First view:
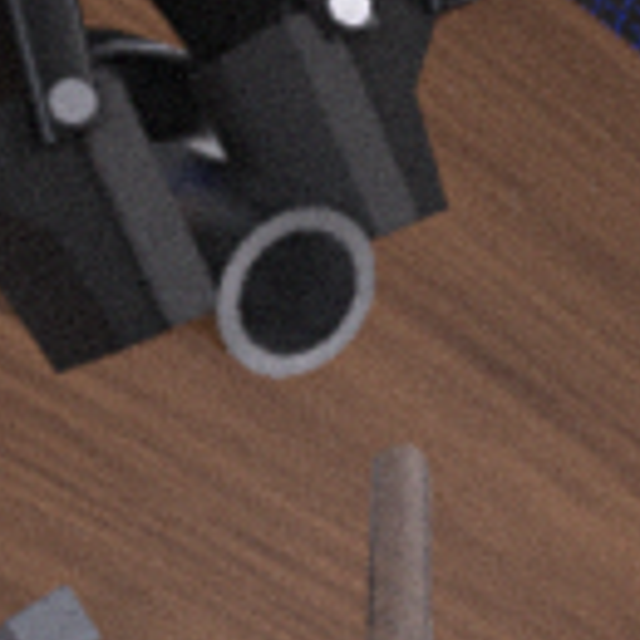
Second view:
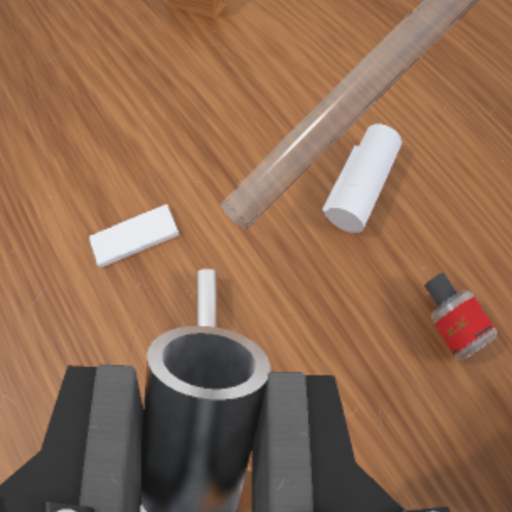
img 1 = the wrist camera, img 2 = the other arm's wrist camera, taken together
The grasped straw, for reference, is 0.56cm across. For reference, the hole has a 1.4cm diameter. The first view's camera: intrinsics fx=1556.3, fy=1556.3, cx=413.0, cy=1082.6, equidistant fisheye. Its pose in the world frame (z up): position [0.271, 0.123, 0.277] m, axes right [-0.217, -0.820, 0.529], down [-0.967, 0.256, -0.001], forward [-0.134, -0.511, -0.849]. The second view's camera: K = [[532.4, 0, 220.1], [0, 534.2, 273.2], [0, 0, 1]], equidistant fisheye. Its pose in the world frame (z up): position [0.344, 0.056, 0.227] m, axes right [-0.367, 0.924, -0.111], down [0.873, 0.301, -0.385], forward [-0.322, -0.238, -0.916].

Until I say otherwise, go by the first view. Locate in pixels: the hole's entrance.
(298, 293)

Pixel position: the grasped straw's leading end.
(400, 468)

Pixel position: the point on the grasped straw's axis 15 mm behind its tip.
(399, 556)

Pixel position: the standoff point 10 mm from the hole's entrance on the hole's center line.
(352, 324)

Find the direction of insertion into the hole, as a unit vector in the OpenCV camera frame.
[-0.57, -0.65, 0.51]

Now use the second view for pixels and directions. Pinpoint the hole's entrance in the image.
(209, 359)

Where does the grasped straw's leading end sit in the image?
(234, 216)

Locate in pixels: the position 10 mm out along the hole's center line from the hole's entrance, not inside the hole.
(217, 301)

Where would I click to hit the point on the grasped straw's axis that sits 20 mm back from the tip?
(326, 123)

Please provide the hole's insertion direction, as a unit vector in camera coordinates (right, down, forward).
[-0.13, 0.89, 0.44]

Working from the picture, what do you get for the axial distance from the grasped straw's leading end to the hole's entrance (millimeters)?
18.1 mm

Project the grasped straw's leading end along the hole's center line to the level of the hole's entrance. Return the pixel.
(219, 316)

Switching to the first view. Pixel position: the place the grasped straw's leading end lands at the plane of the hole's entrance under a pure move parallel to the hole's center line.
(302, 402)

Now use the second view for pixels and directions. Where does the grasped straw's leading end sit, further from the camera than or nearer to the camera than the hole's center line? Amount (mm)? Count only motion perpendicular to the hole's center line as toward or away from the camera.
further, 12.7 mm

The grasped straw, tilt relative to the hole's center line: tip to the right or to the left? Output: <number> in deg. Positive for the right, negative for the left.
-35
